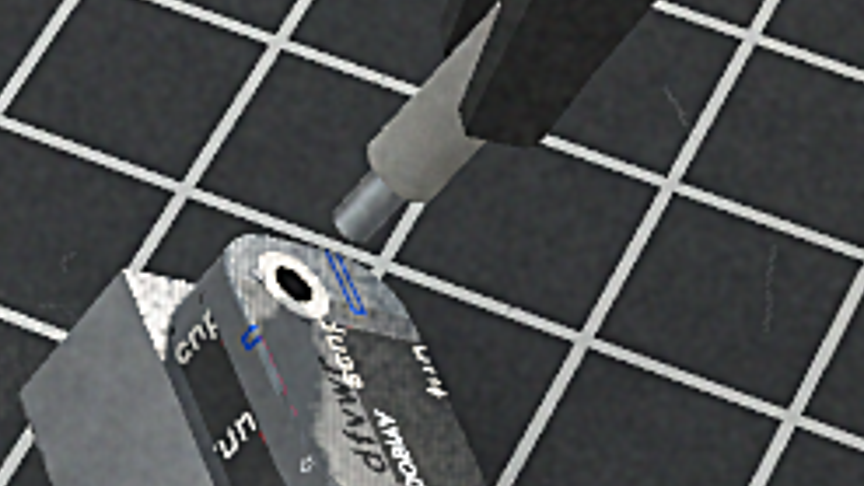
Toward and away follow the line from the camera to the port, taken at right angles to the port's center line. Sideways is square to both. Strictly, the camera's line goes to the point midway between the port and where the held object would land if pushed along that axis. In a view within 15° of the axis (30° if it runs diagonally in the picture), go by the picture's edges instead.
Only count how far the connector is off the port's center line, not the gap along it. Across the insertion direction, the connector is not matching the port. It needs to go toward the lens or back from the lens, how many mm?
Toward the lens, 1.5 mm.
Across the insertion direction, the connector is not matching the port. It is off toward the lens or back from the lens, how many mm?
Back from the lens, 1.5 mm.
